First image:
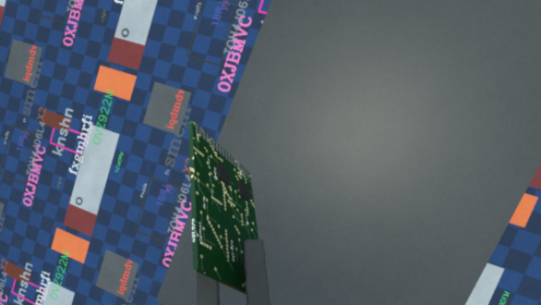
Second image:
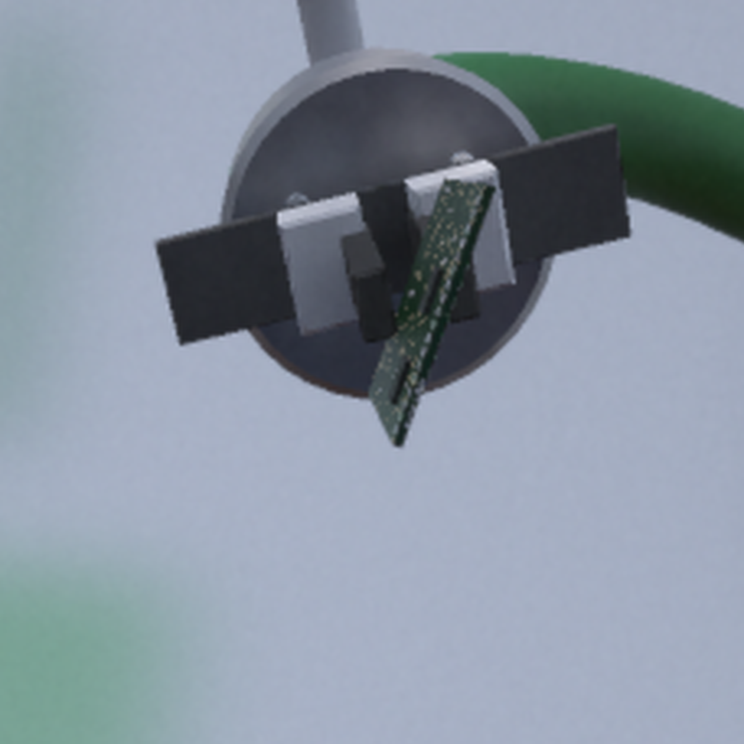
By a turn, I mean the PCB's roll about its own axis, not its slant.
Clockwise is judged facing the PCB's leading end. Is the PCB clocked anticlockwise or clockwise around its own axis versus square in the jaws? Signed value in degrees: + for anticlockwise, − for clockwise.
-31

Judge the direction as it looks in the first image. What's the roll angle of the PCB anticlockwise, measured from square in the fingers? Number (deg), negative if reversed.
31

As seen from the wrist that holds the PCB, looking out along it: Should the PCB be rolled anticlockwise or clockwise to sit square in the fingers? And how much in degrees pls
Clockwise, 31 deg
